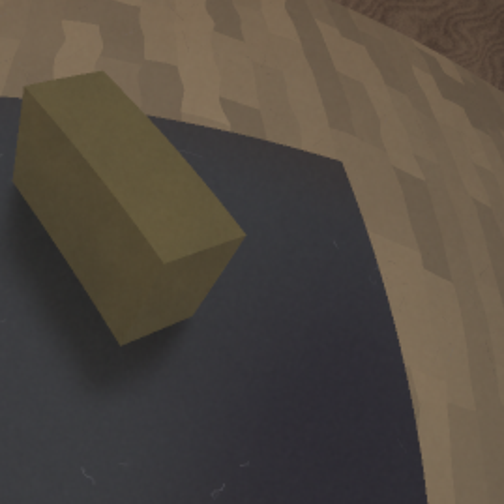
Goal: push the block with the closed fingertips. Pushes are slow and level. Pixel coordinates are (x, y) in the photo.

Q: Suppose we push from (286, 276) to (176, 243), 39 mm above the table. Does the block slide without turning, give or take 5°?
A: No

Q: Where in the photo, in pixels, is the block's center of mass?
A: (114, 201)
